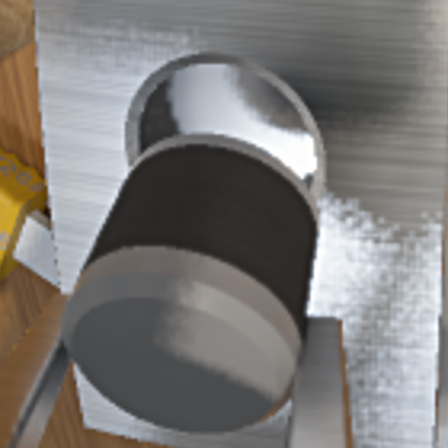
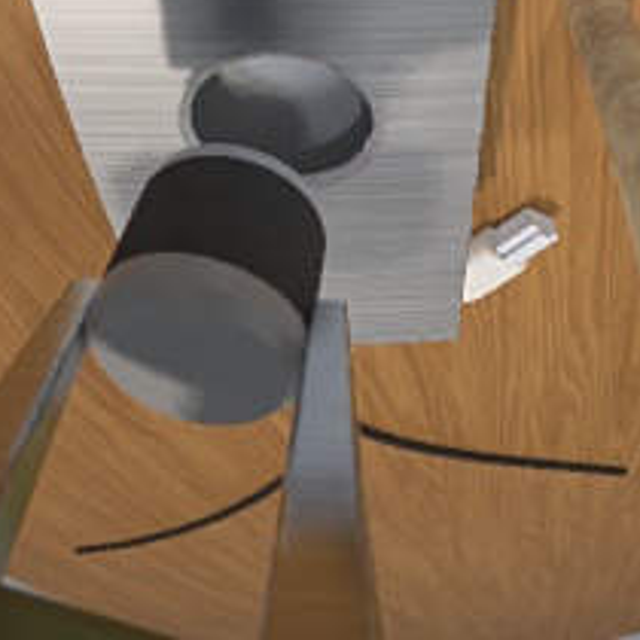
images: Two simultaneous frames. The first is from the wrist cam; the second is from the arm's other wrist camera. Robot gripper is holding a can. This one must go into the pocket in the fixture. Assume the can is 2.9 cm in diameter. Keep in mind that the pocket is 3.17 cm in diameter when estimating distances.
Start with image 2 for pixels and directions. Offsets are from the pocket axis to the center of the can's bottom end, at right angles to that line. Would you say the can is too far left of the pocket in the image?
Yes
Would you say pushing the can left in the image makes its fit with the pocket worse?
Yes
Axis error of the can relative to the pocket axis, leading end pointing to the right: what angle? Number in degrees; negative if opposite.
8
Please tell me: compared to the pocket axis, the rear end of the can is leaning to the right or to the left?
Left
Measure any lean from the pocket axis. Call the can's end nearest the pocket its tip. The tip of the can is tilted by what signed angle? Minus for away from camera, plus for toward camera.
-13°
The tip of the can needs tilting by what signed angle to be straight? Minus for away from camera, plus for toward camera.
+13°
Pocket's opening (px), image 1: (221, 155)
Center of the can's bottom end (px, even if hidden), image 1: (223, 207)
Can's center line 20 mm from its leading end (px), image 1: (193, 301)
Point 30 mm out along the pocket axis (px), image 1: (152, 233)
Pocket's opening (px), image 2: (281, 128)
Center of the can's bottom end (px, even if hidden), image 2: (236, 212)
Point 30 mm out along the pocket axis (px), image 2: (274, 277)
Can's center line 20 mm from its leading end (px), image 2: (209, 302)
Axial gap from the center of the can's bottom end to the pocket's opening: 18.1 mm
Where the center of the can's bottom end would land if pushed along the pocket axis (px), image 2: (244, 127)
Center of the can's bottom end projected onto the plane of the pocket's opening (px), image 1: (257, 162)
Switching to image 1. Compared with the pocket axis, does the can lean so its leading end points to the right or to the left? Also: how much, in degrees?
Left, 5 deg
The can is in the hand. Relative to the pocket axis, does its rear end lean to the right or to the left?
Right
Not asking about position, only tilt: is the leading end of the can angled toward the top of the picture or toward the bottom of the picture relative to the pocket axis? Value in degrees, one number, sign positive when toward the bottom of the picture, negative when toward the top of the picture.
-14
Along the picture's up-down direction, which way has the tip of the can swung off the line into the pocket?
Upward
